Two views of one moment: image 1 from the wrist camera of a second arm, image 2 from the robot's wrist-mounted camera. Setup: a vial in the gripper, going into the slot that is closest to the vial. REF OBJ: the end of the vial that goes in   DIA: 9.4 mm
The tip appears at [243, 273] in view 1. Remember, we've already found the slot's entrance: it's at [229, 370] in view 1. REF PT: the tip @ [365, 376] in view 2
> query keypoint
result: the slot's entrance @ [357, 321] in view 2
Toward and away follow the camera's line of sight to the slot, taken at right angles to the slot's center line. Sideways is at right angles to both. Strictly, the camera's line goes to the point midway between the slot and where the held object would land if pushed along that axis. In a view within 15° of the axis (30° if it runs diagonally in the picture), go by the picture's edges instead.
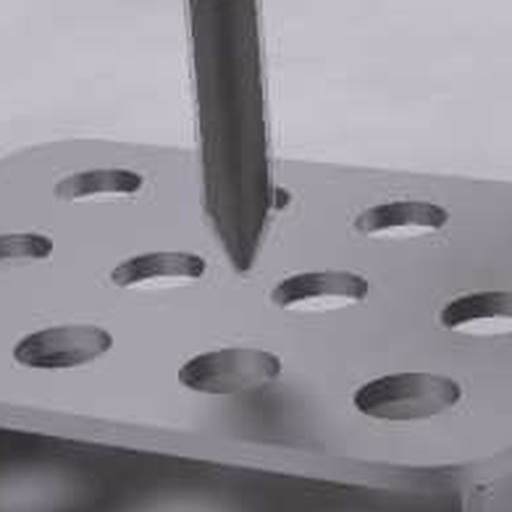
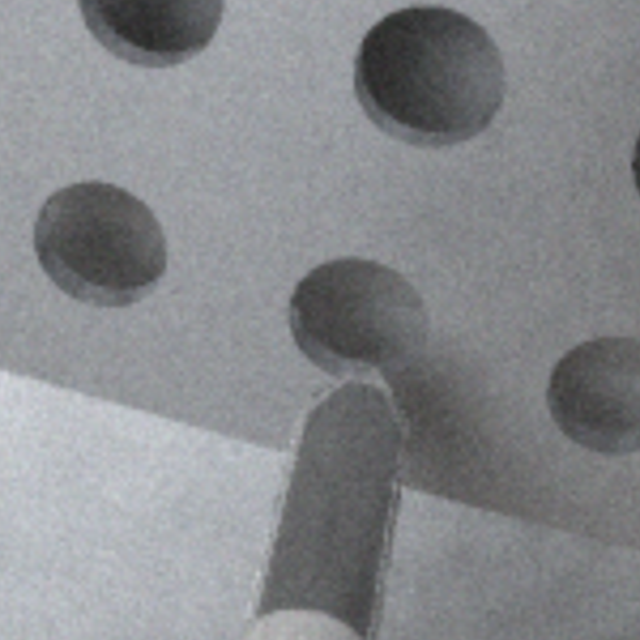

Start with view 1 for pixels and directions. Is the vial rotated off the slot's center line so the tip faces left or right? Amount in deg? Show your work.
Tip at [243, 273]
30 mm back along its center line: [225, 42]
If it were straight, that would be at [217, 43]
The difference has a component of 8.5 px right
At about 8.28 px/mm, that's 8.5 / 8.28 = 1.0 mm
Its tail end leans asin(1.0 / 30) = 2° that way, so its tip points left
=> left, 2 degrees
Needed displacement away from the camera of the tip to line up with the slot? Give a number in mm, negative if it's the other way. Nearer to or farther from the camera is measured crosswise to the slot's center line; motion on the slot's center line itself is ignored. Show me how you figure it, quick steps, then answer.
View 1: tip at [243, 273], slot at [229, 370]
View 2: tip at [365, 376], slot at [357, 321]
Let g be the gap along the axis, d the offset away from view 1's camera, and s the offset to the right in view 1
s ≈ 3.2 mm
In view 1 it looks 11.9 mm out along the axis: 0.91 g + 0.42 d = 11.9
In view 2 it looks 4.3 mm out along the axis: 0.52 g - 0.71 d - 0.47 s = 4.3
Solving: g = 12.6 mm, d = 1.0 mm
=> -1.0
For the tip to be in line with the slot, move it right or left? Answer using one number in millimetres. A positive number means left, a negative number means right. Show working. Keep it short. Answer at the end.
Tip at [243, 273], slot at [229, 370]
Gap along the axis ≈ 12.7 mm
Pushed straight in, it lands at [253, 363]
Its miss has a component of 25.0 px right
Scale that way ≈ 7.73 px/mm
Offset = 25.0 / 7.73 = 3.2 mm
=> 3.2
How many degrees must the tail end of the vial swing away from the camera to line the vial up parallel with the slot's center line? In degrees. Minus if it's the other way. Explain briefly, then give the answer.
If it were straight, the vial would be seen about 67° from end-on
It's seen about 67° from end-on
Its tail end leans 67 - 67 = 0°
=> 0
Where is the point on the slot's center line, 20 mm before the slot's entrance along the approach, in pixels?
[212, 225]
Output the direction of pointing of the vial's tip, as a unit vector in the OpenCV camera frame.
[0.06, 0.84, 0.55]
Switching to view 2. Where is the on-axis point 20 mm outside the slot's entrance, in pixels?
[320, 440]
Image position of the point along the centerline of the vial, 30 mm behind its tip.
[318, 596]
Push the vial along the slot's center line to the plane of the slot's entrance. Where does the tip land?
[386, 304]
